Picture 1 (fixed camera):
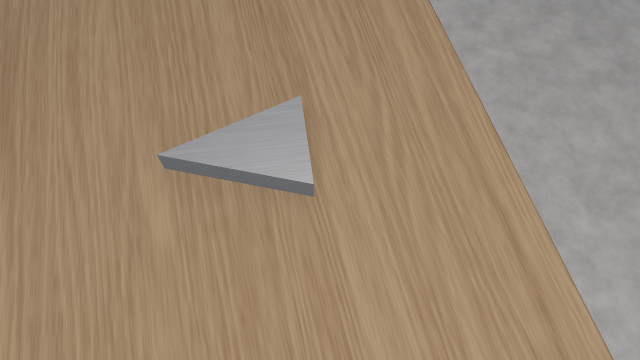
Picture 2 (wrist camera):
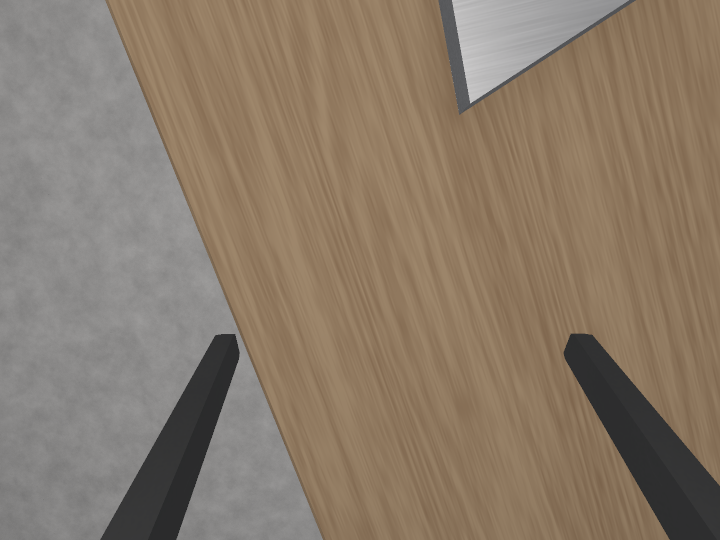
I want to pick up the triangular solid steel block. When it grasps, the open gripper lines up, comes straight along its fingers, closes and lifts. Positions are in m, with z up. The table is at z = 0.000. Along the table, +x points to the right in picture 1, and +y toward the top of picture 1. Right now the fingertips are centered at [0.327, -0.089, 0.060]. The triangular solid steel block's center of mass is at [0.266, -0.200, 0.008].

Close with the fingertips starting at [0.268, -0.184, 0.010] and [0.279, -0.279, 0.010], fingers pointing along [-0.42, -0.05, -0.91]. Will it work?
No.
